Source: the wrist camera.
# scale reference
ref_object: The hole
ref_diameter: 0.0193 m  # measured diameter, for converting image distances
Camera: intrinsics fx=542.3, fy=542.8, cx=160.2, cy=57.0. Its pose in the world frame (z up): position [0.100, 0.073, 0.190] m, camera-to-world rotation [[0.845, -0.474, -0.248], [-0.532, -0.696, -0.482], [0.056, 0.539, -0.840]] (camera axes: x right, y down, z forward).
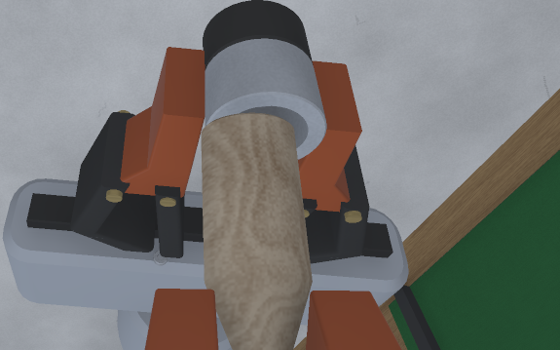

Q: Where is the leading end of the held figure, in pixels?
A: (246, 131)

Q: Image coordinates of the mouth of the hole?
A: (265, 133)

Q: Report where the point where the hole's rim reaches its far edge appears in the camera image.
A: (267, 158)

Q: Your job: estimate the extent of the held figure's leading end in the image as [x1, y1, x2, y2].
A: [203, 112, 291, 148]

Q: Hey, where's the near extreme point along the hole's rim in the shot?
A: (262, 106)

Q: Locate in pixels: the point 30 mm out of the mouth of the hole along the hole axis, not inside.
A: (281, 259)

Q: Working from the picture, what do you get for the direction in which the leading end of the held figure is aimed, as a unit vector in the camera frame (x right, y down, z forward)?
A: [0.02, -0.85, 0.53]

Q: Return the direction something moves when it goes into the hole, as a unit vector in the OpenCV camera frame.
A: [0.04, -0.69, 0.72]

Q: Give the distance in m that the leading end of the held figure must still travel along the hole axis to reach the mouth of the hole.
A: 0.0091 m

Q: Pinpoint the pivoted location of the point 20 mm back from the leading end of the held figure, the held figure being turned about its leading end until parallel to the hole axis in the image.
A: (255, 222)

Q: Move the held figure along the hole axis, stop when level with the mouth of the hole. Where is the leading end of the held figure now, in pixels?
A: (243, 98)

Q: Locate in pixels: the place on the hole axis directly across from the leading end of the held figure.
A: (269, 167)

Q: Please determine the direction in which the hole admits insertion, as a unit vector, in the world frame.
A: [0.18, 0.12, -0.98]

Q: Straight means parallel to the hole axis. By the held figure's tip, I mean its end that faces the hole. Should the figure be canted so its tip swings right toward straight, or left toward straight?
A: Left

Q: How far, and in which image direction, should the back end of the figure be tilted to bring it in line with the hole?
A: 2° to the right

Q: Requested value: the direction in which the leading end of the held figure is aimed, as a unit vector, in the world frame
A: [0.29, 0.33, -0.90]

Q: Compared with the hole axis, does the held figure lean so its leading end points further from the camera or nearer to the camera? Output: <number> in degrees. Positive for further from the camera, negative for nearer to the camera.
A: -14

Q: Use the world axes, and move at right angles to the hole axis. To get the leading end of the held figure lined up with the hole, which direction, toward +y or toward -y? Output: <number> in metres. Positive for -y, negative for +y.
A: 0.0133

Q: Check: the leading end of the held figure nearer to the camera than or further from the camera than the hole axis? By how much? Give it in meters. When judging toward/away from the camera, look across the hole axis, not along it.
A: 0.0129 m nearer

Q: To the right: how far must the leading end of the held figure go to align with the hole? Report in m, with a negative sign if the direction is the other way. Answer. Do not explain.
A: 0.0038

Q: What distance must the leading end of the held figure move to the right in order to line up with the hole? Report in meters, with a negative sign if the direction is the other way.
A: 0.0038
